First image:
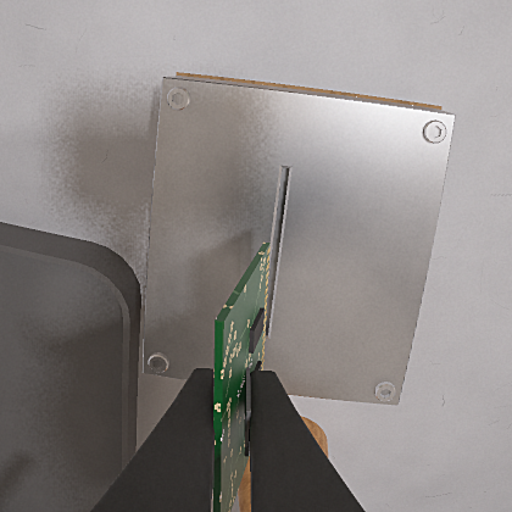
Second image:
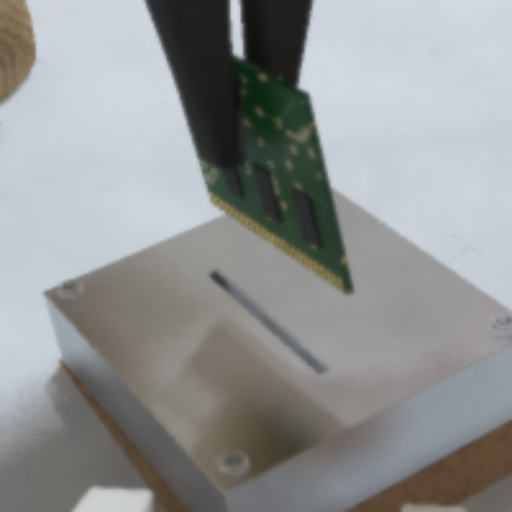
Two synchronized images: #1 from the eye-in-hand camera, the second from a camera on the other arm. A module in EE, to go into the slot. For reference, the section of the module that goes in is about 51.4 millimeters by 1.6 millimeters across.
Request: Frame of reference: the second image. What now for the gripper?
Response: Swing the module's back end 5 deg right and 3 deg away from the camera, pivoting on its leading end. Turn it 4 deg clockwise, as seen from its back end. Move the module 6 mm left and 12 mm away from the camera. Then slide it straight in.
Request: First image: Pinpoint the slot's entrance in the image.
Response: (274, 256)
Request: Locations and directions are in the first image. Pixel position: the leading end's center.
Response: (262, 338)
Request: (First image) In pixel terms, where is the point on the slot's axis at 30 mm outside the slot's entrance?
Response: (268, 295)
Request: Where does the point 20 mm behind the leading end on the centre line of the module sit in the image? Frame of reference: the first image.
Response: (246, 376)
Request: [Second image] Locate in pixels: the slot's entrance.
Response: (264, 317)
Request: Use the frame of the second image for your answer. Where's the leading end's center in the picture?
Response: (278, 245)
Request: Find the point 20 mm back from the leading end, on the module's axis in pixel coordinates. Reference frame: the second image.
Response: (258, 169)
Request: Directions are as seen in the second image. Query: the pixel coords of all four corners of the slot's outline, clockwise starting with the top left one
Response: (207, 272), (215, 269), (327, 367), (320, 371)
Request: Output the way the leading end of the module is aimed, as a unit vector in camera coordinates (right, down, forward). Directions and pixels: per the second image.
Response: [0.20, 0.73, 0.65]
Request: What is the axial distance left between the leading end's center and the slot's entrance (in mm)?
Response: 27 mm
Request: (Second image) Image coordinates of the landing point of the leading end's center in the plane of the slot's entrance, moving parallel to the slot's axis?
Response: (293, 344)
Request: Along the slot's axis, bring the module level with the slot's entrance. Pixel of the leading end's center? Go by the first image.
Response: (268, 298)
